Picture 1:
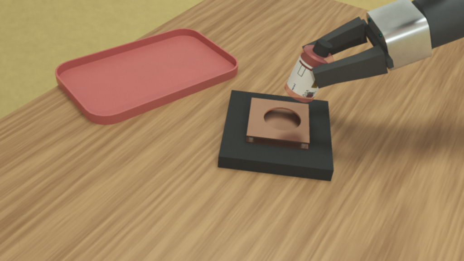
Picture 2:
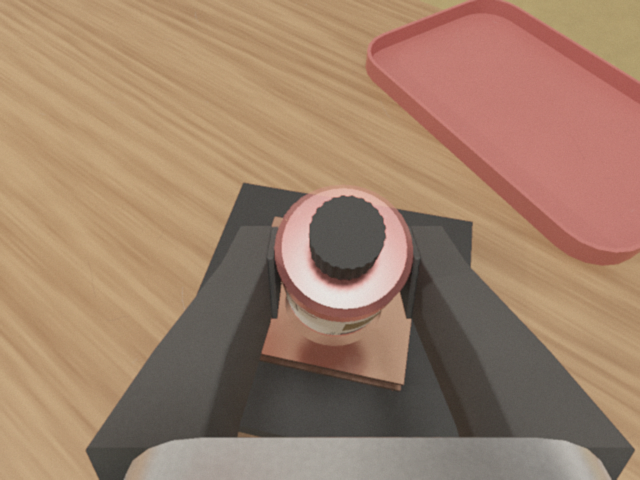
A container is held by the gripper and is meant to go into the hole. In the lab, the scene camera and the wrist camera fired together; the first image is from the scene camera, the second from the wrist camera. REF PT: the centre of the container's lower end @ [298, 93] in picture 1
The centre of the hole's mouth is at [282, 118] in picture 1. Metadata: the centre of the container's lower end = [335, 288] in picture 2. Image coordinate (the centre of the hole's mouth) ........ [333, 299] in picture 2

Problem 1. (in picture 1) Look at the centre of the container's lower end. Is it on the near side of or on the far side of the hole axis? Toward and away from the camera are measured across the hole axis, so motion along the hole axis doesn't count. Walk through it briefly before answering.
Picture 1: bottom at [298, 93], hole at [282, 118]
Picture 2: bottom at [335, 288], hole at [333, 299]
Let g be the gap along the axis, d the offset away from picture 1's camera, and s the offset to the right in picture 1
s ≈ 13.1 mm
In picture 1 it looks 30.9 mm out along the axis: 0.8 g + 0.61 d - 0.01 s = 30.9
In picture 2 it looks 0.3 mm across the axis (right is positive): 0.97 d - 0.24 s = 0.3
Solving: g = 36.1 mm, d = 3.6 mm
Answer: Far side
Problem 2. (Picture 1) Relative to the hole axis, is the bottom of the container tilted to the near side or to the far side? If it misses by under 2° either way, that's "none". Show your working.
Bottom at [298, 93]
50 mm back along its center line: [317, 57]
If it were straight, that would be at [305, 55]
The difference has a component of 2.2 px to the far side
At about 0.46 px/mm, that's 2.2 / 0.46 = 4.8 mm
Its upper end leans asin(4.8 / 50) = 6° that way, so its bottom points to the near side
Answer: Near side
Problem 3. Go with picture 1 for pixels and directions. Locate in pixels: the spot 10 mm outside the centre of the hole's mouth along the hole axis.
[283, 111]
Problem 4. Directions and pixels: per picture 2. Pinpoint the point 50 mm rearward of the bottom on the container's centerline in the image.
[343, 251]
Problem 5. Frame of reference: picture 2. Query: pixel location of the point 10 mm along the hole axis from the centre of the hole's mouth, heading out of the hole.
[334, 288]
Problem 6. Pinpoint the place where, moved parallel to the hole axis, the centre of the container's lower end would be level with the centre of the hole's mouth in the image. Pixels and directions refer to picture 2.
[333, 326]
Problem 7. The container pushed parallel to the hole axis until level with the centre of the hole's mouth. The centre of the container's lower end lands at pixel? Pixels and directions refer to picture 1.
[293, 118]
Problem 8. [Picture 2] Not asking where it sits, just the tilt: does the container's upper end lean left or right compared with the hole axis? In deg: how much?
Right, 2°
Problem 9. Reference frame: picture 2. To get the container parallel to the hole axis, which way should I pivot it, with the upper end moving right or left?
Left
